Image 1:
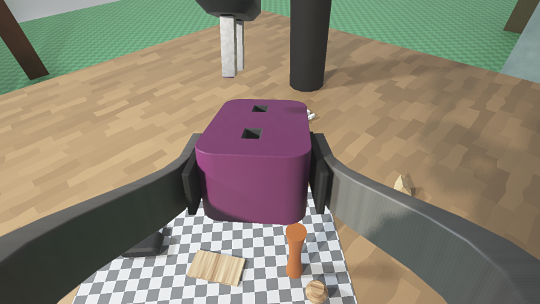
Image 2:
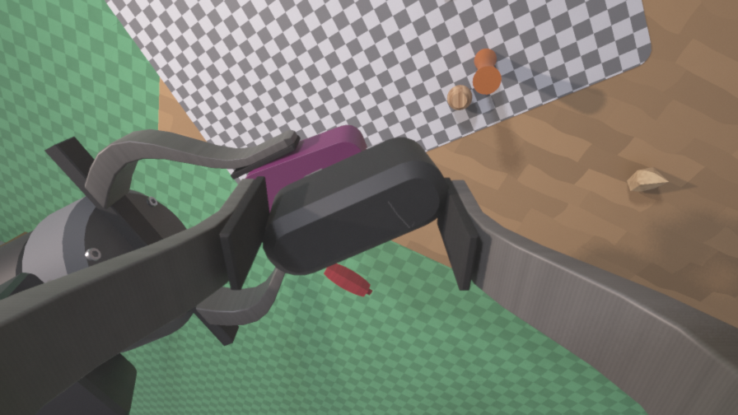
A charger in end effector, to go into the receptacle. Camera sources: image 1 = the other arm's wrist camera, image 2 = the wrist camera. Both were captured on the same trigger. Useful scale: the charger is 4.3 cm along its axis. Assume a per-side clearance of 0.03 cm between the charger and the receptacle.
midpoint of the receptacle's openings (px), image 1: [256, 119]
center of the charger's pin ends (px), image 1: [234, 73]
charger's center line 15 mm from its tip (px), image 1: [233, 28]
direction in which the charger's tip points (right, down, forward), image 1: [-0.02, 0.93, 0.38]
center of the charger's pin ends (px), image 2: [346, 163]
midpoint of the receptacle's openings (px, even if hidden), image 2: [313, 192]
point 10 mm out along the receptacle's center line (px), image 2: [309, 204]
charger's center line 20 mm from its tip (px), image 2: [350, 187]
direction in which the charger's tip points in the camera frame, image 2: [-0.10, -0.44, 0.89]
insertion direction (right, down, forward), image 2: [-0.01, -0.46, 0.89]
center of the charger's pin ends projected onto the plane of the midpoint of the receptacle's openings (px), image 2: [347, 152]
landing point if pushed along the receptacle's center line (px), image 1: [236, 102]
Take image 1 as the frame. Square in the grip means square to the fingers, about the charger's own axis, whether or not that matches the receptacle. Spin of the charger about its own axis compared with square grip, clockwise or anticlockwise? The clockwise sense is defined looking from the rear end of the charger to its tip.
anticlockwise
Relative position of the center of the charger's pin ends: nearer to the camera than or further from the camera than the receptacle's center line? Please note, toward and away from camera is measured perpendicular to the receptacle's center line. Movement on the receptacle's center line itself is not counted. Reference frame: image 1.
further
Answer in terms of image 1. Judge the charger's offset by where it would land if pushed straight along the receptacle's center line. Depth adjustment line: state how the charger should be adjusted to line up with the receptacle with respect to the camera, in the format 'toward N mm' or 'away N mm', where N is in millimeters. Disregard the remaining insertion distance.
toward 19 mm
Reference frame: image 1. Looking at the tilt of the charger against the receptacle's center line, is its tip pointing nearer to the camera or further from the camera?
nearer
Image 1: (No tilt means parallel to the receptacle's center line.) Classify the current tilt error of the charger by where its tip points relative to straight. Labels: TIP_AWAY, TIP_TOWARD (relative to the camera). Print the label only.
TIP_TOWARD
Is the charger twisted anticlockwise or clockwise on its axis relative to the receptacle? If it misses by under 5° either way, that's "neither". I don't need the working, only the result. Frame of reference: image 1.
neither
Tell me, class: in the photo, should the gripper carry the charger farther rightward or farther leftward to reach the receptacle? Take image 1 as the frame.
It should carry it farther rightward.
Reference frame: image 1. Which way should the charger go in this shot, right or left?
It should go right.
